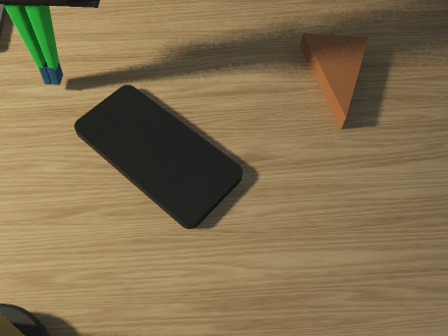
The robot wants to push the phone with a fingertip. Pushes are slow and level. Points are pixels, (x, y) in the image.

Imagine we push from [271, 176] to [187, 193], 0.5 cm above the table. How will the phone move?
It slides, and turns clockwise by about 20° (seen from above).
